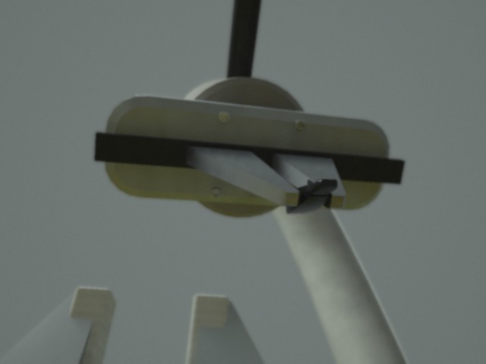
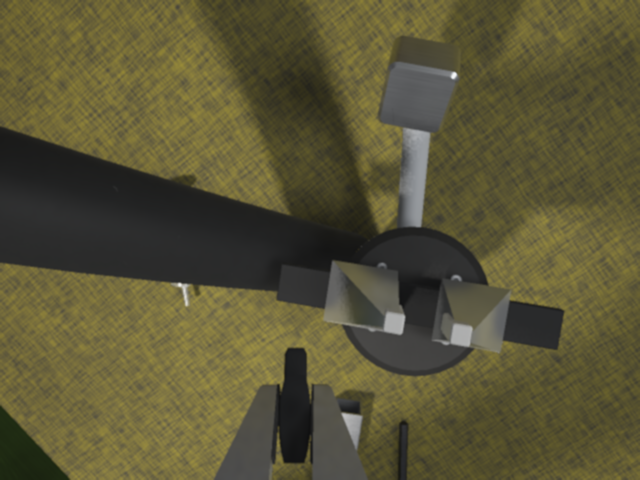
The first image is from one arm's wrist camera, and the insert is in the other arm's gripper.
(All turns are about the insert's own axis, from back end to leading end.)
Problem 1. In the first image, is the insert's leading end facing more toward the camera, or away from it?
toward
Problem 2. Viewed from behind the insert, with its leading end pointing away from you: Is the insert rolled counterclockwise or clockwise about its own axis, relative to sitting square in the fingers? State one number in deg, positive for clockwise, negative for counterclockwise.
4
